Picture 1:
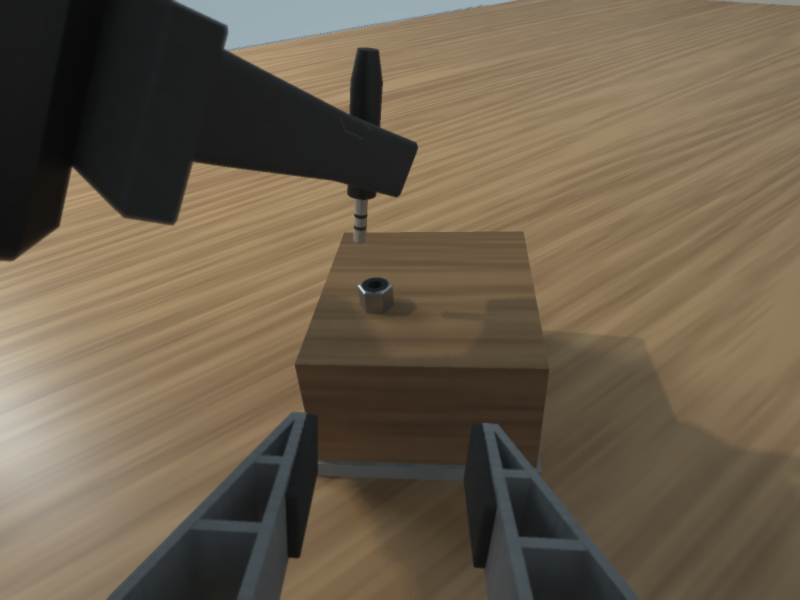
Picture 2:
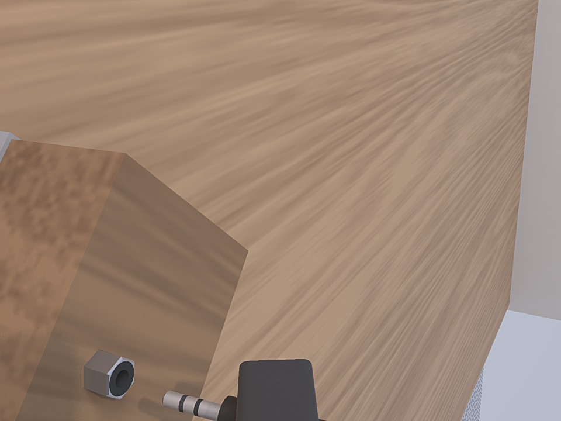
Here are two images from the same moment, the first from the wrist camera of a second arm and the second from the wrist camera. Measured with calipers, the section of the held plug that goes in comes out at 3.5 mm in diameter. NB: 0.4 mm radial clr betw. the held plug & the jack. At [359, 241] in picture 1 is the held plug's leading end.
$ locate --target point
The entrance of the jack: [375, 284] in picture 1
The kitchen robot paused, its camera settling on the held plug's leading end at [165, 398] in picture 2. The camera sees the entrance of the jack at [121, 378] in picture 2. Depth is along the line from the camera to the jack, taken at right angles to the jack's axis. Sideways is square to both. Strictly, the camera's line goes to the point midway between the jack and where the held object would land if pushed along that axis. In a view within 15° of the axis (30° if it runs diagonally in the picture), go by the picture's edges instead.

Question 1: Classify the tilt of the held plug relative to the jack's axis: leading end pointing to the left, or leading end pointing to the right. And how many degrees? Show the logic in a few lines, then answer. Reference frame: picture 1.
Leading end at [359, 241]
30 mm back along its center line: [364, 133]
If it were straight, that would be at [347, 134]
The difference has a component of 16.9 px to the right
At about 4.02 px/mm, that's 16.9 / 4.02 = 4.2 mm
Its tail end leans asin(4.2 / 30) = 8° that way, so its leading end points to the left
Answer: Left, 8°

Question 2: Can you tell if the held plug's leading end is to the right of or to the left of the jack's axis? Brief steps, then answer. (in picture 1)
Leading end at [359, 241], jack at [375, 284]
Gap along the axis ≈ 14.8 mm
Pushed straight in, it lands at [364, 286]
Its miss has a component of 10.6 px to the left
Scale that way ≈ 3.4 px/mm
Offset = 10.6 / 3.4 = 3.1 mm
Answer: Left
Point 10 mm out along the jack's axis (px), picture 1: [372, 255]
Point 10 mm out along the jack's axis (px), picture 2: [156, 390]
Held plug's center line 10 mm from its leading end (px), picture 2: [207, 409]
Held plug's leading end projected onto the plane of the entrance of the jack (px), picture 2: [112, 380]
